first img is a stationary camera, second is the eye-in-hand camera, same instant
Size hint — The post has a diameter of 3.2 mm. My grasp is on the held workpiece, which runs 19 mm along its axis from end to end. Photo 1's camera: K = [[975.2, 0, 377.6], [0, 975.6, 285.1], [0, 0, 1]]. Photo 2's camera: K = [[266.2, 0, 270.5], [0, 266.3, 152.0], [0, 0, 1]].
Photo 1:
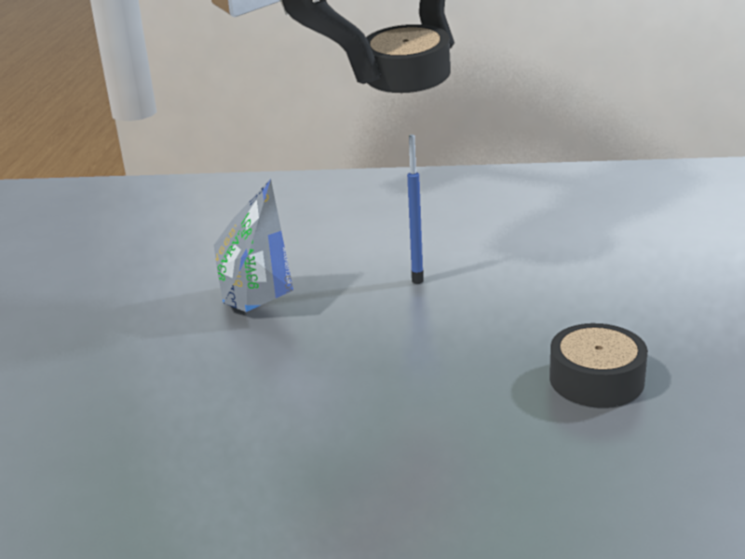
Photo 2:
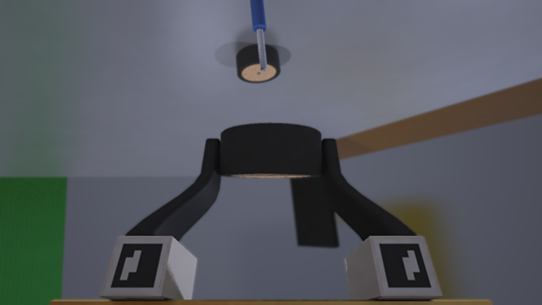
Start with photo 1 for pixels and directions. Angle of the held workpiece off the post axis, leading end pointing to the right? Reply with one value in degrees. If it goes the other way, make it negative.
2

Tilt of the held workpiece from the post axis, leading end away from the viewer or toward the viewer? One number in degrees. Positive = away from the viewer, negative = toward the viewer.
7

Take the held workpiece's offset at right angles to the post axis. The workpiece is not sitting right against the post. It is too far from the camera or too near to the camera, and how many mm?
Too far from the camera, by 1.0 mm.

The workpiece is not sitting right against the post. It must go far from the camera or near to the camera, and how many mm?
Near to the camera, by 1.0 mm.

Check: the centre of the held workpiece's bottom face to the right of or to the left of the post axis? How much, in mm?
Left, 0.7 mm

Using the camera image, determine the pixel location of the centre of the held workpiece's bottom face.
(407, 75)

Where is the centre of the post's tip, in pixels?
(411, 135)

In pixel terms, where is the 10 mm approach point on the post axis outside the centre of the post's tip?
(410, 117)

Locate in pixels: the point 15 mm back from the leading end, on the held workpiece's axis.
(405, 47)

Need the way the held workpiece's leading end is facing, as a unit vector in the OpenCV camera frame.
[0.09, 0.81, 0.58]

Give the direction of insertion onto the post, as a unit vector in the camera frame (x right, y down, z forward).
[0.06, 0.87, 0.49]

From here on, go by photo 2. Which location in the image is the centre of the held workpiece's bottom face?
(271, 134)

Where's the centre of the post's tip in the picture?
(264, 70)

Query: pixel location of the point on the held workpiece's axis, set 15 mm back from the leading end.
(271, 167)

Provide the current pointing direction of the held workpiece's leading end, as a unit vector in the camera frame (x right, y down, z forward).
[0.00, -0.99, 0.13]

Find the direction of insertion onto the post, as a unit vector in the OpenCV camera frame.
[-0.10, -0.98, 0.20]

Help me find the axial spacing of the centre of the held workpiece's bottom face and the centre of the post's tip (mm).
32.3 mm

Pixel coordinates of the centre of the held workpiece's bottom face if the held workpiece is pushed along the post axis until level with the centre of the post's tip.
(264, 68)

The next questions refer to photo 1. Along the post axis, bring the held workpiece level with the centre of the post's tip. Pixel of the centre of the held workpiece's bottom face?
(410, 134)

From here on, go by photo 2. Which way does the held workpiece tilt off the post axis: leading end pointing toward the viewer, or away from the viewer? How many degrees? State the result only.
Toward, 4 degrees

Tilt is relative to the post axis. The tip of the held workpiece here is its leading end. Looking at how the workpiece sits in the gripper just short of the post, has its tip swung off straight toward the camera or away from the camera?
Its tip has swung 4° toward the camera.
